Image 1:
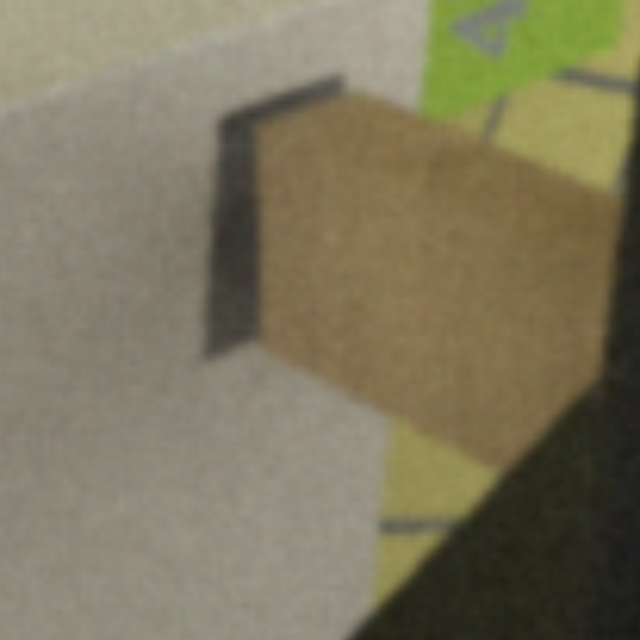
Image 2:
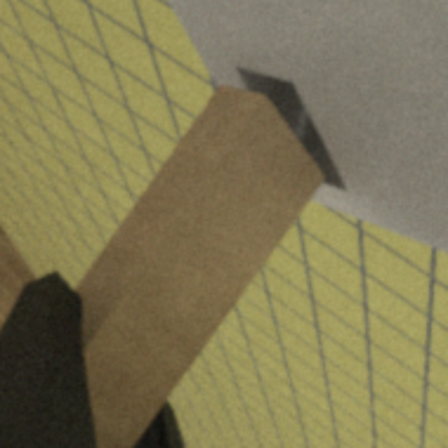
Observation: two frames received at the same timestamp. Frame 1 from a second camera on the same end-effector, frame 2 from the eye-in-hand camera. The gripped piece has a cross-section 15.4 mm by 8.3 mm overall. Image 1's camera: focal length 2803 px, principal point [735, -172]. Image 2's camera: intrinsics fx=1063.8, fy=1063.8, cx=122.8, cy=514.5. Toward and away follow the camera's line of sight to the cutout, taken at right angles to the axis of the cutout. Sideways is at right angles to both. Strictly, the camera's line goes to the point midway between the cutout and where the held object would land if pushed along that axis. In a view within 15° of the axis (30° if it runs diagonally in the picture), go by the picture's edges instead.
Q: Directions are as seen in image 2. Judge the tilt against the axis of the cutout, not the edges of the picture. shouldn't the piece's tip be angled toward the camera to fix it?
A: no

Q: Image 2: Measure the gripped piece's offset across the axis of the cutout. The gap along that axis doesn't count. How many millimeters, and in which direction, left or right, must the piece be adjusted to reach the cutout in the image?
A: 2 mm, right

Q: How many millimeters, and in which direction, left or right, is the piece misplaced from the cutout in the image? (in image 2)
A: 2 mm, left

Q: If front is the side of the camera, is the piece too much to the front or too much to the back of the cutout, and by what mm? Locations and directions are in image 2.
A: Too much to the back, 1 mm.

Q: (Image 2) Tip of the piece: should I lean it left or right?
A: Right.
